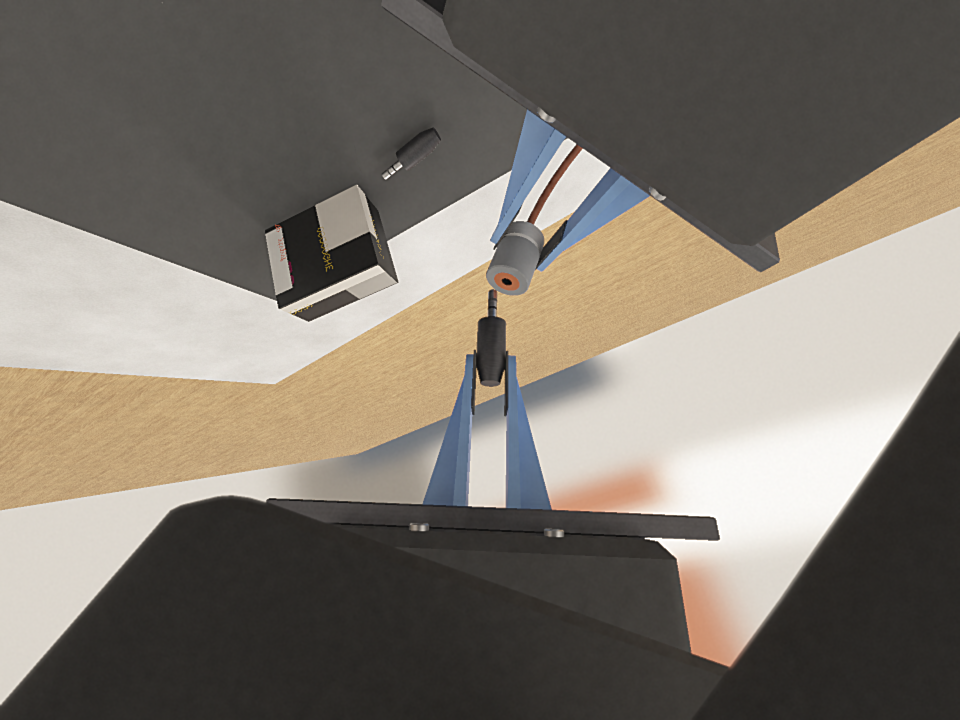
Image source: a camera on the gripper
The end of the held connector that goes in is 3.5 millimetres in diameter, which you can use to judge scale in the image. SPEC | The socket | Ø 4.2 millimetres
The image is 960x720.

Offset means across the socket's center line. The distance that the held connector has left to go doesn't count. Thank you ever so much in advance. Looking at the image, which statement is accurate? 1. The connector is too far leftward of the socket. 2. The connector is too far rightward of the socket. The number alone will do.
1

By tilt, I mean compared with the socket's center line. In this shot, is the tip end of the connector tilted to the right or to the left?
It's tilted to the left.

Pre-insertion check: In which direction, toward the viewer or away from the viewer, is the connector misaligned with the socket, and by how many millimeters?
Away from the viewer, 4 mm

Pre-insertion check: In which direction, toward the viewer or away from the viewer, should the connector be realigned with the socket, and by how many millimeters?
Toward the viewer, 4 mm

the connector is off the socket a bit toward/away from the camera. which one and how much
away, 4 mm
